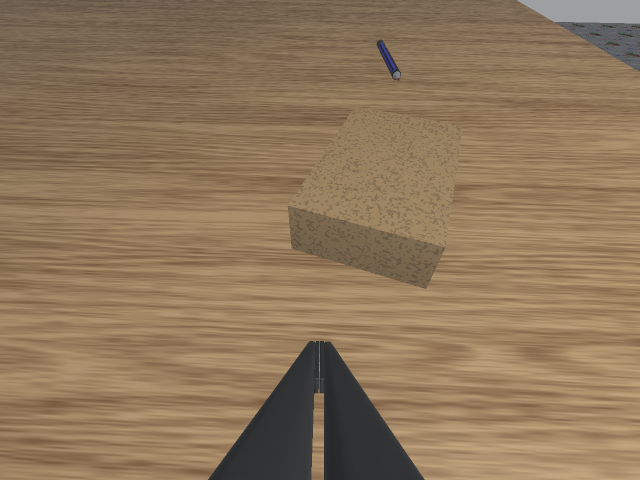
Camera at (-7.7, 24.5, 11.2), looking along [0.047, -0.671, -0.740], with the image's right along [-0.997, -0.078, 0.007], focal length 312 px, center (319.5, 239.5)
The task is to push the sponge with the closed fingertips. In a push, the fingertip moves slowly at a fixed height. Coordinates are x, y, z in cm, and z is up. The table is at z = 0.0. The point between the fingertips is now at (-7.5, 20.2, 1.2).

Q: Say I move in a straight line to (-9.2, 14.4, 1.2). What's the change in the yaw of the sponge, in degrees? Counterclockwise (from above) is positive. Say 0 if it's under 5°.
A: 0

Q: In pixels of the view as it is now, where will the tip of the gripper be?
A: (368, 224)

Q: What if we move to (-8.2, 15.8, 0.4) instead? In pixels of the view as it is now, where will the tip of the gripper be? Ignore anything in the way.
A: (344, 258)

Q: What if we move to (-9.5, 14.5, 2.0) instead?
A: (377, 214)

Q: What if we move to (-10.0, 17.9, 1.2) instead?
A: (390, 291)

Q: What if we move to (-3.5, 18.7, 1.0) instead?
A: (216, 301)
